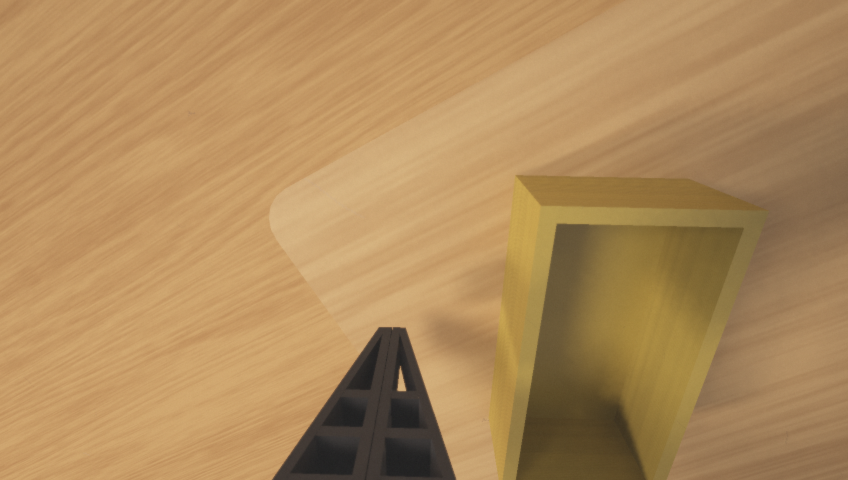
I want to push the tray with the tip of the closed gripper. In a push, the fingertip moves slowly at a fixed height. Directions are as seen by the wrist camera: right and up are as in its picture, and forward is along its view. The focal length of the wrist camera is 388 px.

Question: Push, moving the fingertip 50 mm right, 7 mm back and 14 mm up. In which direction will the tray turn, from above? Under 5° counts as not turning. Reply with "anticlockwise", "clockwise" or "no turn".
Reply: clockwise

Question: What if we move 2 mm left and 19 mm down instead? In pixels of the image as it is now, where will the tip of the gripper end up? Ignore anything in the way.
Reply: (385, 407)

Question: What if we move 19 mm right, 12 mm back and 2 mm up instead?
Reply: (462, 347)

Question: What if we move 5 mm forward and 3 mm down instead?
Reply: (394, 346)

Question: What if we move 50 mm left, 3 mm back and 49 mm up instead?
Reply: (214, 173)

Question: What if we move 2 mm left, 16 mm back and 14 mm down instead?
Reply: (377, 416)
